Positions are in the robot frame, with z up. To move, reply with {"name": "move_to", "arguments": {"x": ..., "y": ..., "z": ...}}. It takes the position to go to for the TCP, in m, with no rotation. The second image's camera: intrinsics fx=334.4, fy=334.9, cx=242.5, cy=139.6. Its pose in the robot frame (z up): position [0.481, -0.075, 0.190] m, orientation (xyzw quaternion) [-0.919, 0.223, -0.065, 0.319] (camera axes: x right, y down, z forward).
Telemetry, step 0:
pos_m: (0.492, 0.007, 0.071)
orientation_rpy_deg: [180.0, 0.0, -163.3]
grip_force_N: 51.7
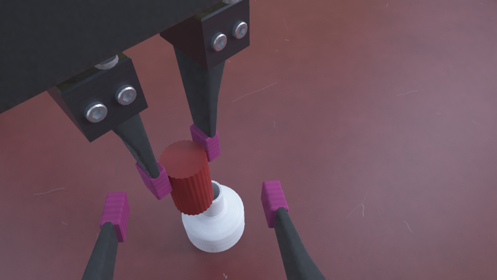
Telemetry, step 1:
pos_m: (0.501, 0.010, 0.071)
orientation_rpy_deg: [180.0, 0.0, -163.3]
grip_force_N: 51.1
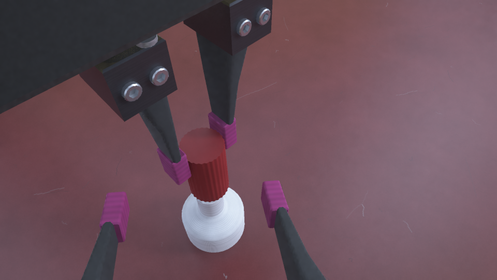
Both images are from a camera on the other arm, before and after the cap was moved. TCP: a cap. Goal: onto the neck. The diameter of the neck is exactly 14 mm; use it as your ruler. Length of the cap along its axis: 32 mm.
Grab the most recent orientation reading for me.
[180.0, 0.0, -163.3]

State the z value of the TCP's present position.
0.071

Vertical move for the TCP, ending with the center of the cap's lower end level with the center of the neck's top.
{"name": "move_to", "arguments": {"x": 0.501, "y": 0.010, "z": 0.061}}
